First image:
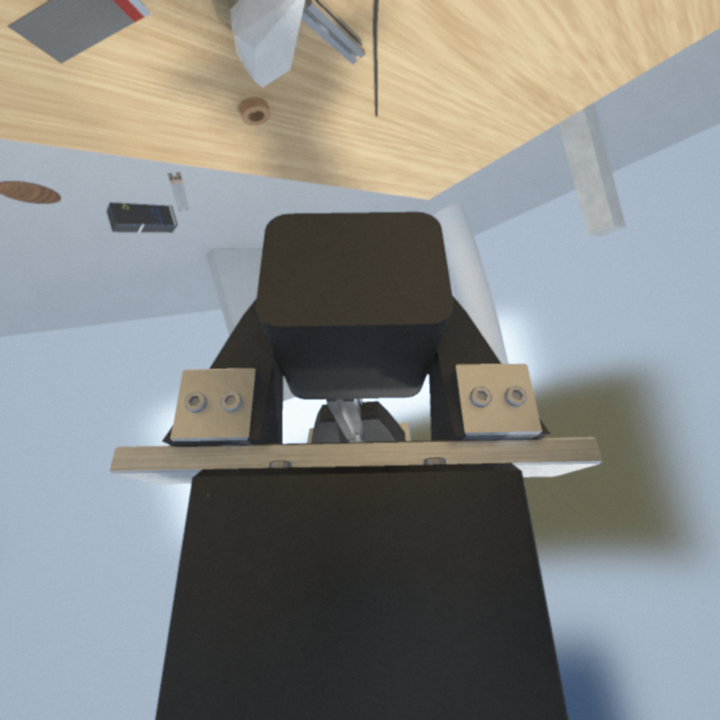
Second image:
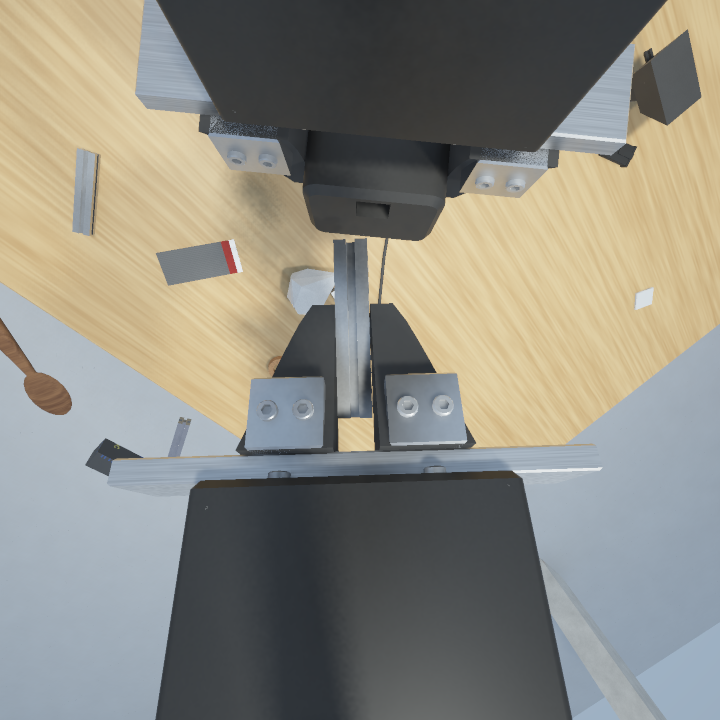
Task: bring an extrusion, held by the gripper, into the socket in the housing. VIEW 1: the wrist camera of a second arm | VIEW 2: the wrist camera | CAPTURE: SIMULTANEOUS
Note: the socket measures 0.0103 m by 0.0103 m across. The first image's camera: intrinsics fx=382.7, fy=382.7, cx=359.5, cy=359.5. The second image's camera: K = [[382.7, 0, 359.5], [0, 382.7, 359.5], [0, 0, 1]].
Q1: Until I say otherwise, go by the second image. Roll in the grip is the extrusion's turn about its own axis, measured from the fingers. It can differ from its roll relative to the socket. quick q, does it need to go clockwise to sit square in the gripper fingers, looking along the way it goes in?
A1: yes
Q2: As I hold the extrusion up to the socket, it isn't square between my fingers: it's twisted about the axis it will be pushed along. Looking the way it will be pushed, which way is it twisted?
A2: Counterclockwise
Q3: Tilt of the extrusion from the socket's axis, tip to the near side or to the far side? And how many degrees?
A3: 0°
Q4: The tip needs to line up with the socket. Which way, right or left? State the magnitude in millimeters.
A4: 5.6 mm right
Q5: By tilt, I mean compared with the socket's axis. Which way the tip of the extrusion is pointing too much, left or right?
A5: It points too much to the left.
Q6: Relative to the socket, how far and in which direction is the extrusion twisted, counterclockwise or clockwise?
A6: It's twisted 4° counterclockwise.
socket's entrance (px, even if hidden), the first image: (356, 376)
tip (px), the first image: (340, 388)
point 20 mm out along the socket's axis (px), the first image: (356, 397)
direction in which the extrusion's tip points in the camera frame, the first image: [-0.12, -0.45, -0.89]
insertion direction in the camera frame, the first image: [0.00, -0.45, -0.89]
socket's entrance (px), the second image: (372, 210)
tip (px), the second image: (351, 244)
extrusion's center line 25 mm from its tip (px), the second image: (353, 325)
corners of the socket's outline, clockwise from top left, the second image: (356, 201), (390, 204), (387, 219), (356, 216)
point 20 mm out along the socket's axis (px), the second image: (366, 274)
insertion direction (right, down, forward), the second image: [0.09, -0.99, 0.05]
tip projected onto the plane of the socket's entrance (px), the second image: (354, 209)
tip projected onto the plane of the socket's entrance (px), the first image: (339, 375)
